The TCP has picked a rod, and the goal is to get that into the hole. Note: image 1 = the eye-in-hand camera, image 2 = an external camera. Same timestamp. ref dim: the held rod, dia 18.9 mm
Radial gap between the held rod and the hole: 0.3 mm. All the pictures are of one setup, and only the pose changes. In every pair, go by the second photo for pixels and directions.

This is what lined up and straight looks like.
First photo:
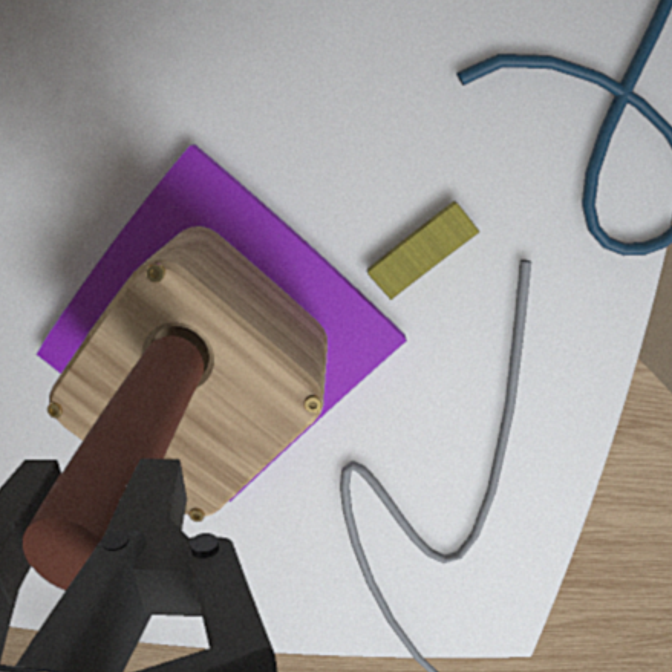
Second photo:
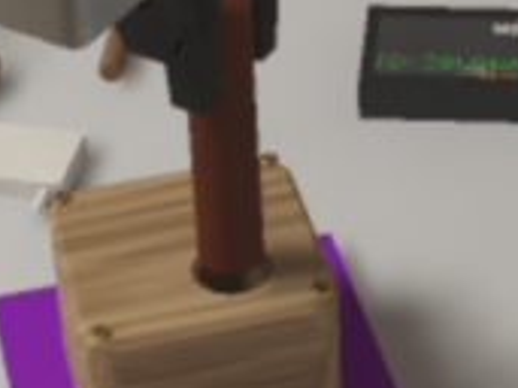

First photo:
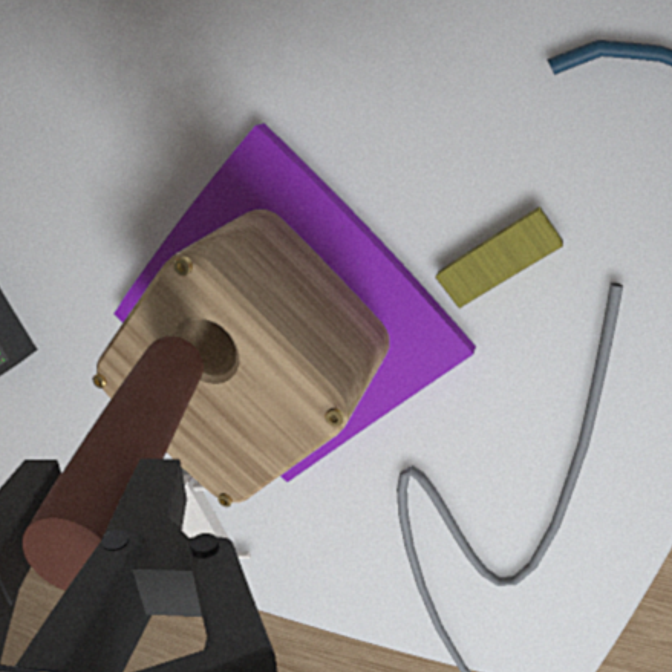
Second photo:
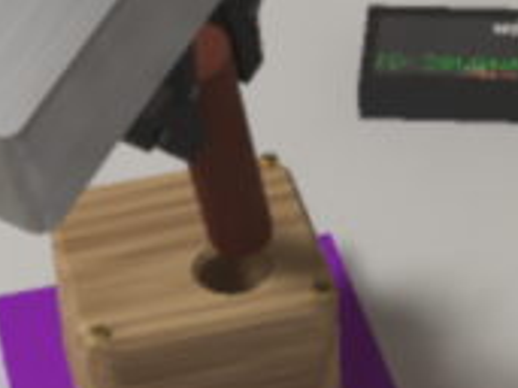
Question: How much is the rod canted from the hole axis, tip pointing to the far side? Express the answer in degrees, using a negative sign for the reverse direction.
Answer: 18

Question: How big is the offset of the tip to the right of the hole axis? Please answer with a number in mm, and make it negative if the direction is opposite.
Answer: 2.9
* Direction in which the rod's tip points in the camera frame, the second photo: [0.12, 0.60, 0.79]
